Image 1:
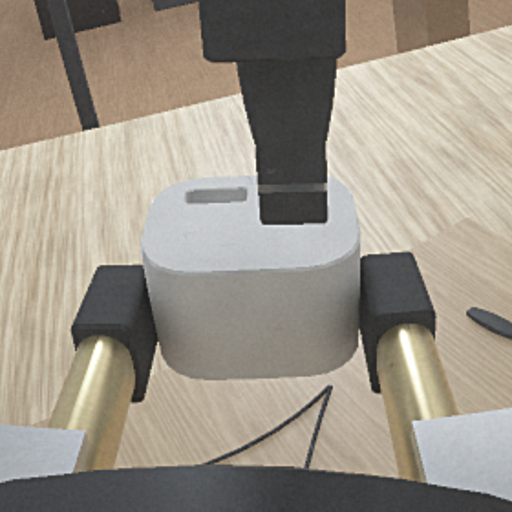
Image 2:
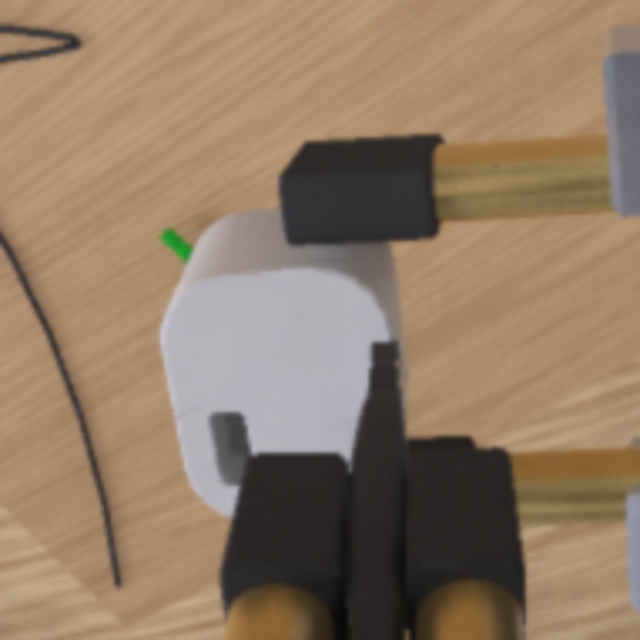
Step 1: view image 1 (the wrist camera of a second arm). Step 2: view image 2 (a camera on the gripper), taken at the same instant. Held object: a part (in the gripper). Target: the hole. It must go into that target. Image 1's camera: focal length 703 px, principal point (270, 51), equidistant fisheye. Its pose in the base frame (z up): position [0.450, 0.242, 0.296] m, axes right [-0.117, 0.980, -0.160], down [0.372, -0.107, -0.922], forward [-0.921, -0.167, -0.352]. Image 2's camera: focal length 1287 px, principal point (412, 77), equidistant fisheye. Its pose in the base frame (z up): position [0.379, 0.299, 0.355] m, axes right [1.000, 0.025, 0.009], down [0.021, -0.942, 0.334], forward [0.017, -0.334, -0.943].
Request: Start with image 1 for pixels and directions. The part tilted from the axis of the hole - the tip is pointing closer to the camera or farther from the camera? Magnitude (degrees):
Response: 0 degrees
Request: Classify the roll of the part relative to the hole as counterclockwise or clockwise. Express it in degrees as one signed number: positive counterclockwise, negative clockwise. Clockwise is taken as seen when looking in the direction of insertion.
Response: -4
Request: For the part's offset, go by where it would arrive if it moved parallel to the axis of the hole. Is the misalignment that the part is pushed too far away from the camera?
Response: No
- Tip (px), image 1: (294, 218)
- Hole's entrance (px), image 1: (216, 195)
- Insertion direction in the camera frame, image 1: [0.05, 0.93, 0.35]
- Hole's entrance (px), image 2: (233, 450)
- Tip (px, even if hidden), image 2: (387, 376)
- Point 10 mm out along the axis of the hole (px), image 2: (221, 497)
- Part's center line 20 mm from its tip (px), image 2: (382, 480)
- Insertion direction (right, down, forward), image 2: [0.00, -0.23, 0.97]
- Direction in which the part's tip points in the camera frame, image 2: [0.00, -0.23, 0.97]
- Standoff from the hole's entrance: 8 mm
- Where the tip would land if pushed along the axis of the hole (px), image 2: (388, 343)
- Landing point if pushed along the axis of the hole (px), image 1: (296, 266)
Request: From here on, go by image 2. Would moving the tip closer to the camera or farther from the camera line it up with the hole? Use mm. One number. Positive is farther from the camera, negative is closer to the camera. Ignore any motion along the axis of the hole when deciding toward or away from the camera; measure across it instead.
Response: 16
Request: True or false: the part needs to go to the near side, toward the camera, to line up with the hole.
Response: False
